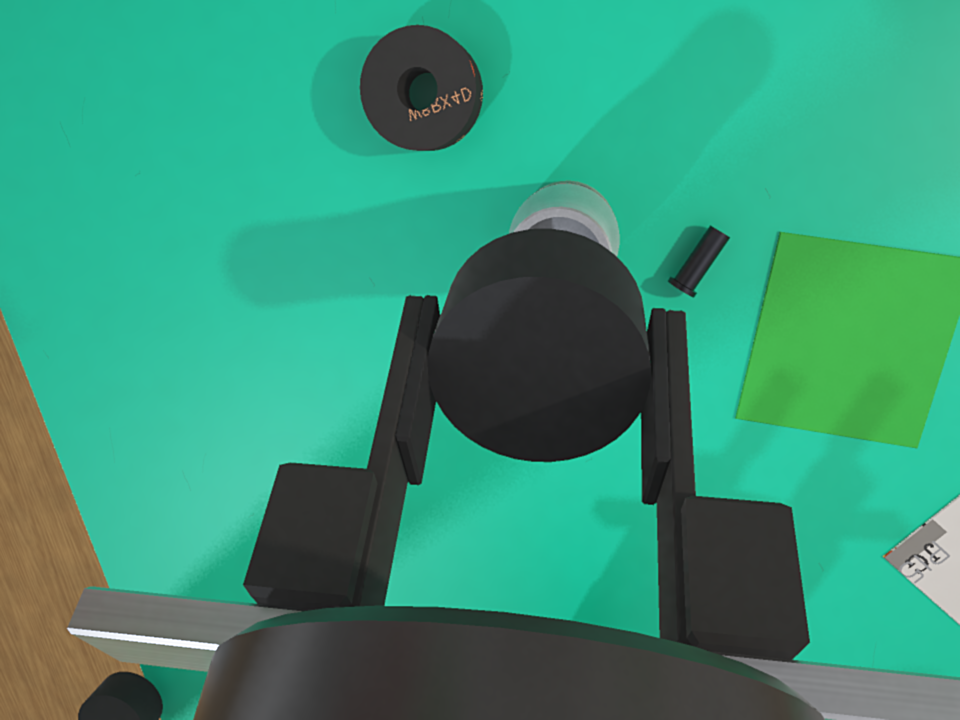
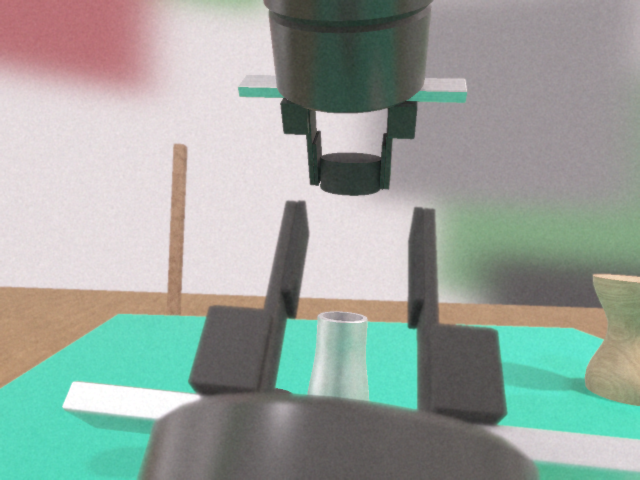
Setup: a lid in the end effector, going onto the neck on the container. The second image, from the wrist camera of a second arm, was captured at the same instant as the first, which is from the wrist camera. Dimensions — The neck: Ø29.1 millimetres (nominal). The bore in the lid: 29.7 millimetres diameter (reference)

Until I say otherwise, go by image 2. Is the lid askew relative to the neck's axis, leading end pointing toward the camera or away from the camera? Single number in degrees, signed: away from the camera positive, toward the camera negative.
18
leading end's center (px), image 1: (543, 319)
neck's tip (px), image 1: (558, 261)
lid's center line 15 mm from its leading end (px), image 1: (538, 367)
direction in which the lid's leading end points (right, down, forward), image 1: [0.13, -0.54, 0.83]
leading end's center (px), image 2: (350, 188)
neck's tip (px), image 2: (342, 316)
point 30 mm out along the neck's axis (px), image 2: (345, 265)
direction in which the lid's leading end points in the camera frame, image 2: [-0.02, 0.94, 0.34]
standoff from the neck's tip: 74.3 mm
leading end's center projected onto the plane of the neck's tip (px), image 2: (342, 316)
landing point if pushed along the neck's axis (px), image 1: (558, 262)

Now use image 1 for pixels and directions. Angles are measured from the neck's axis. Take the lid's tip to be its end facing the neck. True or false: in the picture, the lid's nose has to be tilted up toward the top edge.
False
